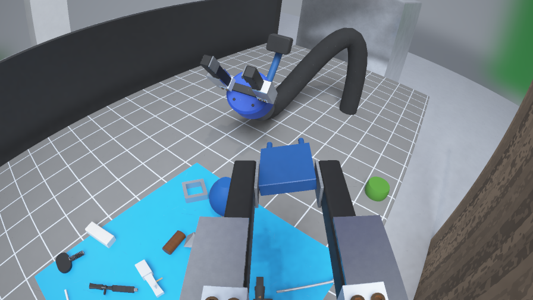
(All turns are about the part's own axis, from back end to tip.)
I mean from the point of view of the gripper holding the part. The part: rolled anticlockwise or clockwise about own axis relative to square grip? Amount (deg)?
9° anticlockwise

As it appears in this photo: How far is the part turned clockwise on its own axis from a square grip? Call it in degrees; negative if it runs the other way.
-9

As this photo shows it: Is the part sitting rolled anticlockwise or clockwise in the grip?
Anticlockwise
